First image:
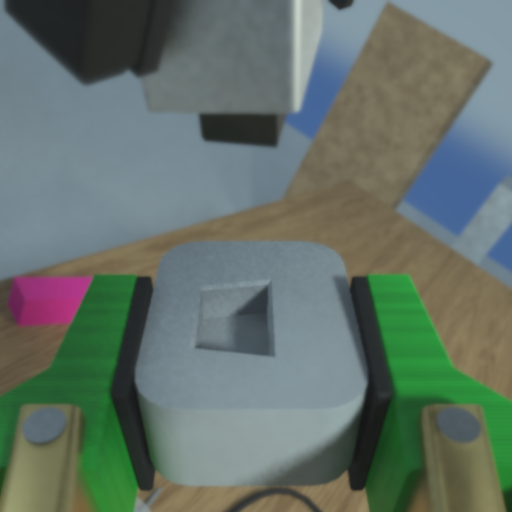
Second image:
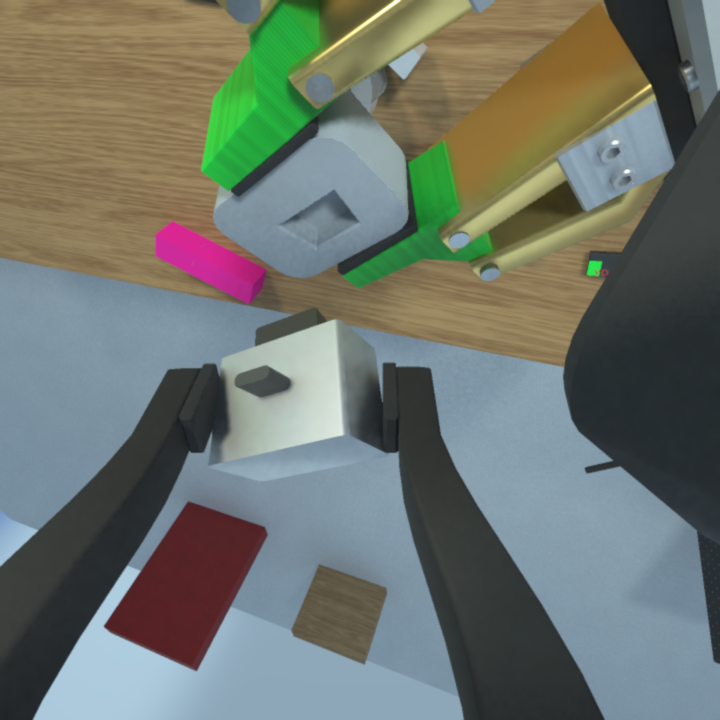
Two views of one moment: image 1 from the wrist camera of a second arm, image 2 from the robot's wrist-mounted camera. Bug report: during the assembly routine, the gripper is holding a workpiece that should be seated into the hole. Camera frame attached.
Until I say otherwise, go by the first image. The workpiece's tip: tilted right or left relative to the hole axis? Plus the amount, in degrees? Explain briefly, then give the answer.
Tip at (249, 121)
10 mm back along its center line: (243, 23)
If it were straight, that would be at (249, 22)
The difference has a component of 6.3 px left
At about 9.87 px/mm, that's 6.3 / 9.87 = 0.6 mm
Its tail end leans asin(0.6 / 10) = 3° that way, so its tip points right
=> right, 3 degrees
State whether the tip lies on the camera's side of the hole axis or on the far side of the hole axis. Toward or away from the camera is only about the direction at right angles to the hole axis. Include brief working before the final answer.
The first image: tip at (249, 121), hole at (233, 314)
The second image: tip at (298, 326), hole at (321, 223)
Let g be the gap along the axis, d the offset away from the first image's camera, and s the offset to the right in the first image
s ≈ 2.4 mm
In the first image it looks 21.9 mm out along the axis: 0.77 g + 0.64 d - 0.01 s = 21.9
In the second image it looks -3.3 mm across the axis (right is positive): -0.69 d - 0.73 s = -3.3
Solving: g = 26.6 mm, d = 2.2 mm
=> far side
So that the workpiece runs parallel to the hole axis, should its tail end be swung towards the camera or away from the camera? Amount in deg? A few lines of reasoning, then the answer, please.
If it were straight, the workpiece would be seen about 70° from end-on
It's seen about 68° from end-on
Its tail end leans 70 - 68 = 2° towards the camera, so its tip points away from the camera
=> away, 2 degrees
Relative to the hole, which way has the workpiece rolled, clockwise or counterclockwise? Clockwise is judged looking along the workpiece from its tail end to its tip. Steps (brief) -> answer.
Across its tip, its midline runs from (215, 121) to (284, 121)
Matched to the hole, that would run from (214, 123) to (285, 119)
So it's rolled about 10° clockwise
=> clockwise
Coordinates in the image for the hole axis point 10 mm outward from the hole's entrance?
(232, 255)
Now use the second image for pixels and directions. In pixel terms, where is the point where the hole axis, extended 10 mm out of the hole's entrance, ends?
(319, 259)
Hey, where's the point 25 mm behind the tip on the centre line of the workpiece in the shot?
(298, 453)
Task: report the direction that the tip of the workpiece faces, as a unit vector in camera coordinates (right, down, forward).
[-0.06, -0.89, 0.44]
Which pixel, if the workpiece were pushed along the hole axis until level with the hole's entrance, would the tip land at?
(306, 222)
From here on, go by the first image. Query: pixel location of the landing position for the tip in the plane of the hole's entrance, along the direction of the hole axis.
(250, 304)
